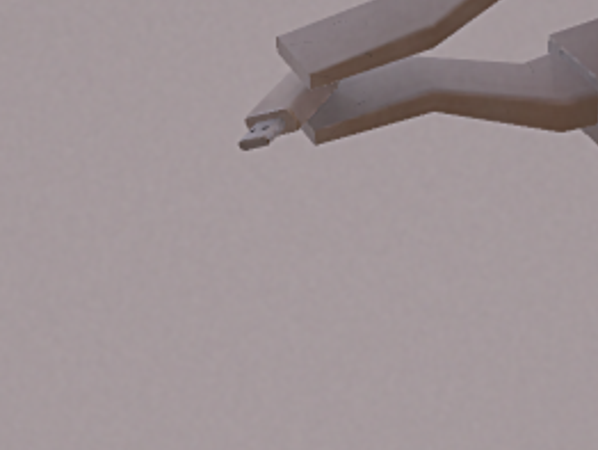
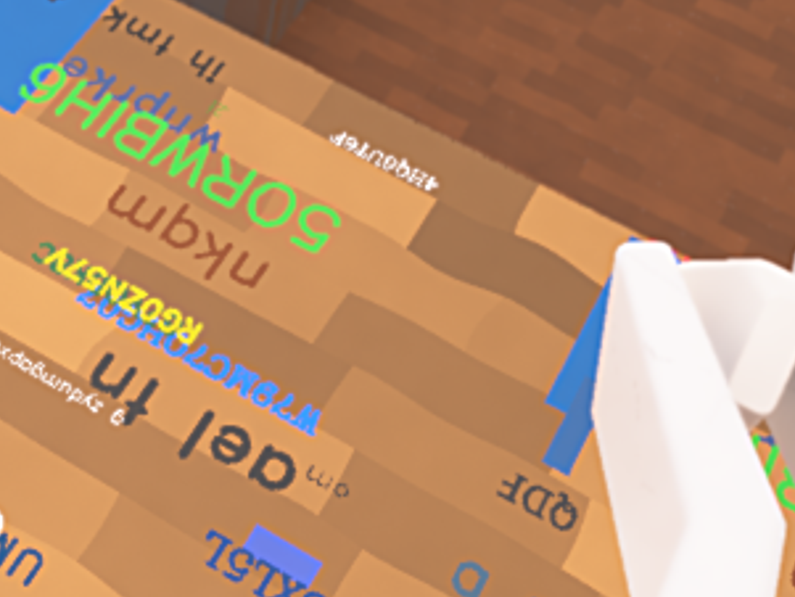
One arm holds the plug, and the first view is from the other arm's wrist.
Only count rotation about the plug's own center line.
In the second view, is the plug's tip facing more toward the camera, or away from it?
Away
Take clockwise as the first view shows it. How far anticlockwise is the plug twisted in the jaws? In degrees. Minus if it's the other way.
27
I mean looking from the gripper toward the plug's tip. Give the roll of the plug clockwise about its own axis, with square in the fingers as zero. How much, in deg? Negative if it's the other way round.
27
